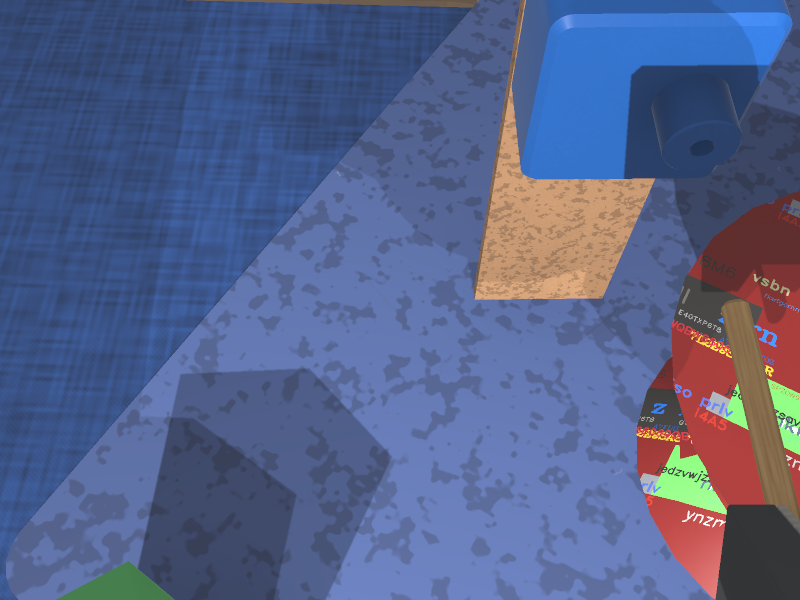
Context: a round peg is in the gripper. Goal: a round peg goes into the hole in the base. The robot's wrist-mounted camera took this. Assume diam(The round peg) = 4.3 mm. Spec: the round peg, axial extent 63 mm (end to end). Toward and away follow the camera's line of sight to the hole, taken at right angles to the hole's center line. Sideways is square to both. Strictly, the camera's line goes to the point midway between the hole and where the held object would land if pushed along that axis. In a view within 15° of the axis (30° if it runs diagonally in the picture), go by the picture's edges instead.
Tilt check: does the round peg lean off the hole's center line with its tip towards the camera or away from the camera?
towards
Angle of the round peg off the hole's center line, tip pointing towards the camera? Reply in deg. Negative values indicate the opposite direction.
7
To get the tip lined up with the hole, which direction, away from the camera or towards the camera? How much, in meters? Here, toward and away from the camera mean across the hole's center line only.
away, 0.0021 m
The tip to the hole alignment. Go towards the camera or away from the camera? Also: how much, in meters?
away, 0.0021 m
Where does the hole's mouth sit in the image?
(702, 148)
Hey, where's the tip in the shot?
(733, 302)
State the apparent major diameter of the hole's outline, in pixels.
27 px
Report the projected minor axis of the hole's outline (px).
15 px
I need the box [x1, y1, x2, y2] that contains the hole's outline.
[689, 140, 714, 156]
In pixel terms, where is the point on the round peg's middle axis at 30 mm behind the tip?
(778, 489)
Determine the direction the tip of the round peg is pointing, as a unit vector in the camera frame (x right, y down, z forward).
[-0.05, -0.92, 0.40]
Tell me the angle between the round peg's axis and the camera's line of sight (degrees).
70 degrees
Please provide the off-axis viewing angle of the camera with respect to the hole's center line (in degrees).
53 degrees
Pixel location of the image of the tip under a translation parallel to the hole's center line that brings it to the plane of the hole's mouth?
(694, 143)
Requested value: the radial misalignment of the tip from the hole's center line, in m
0.0024 m
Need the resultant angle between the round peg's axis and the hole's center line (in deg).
7 degrees
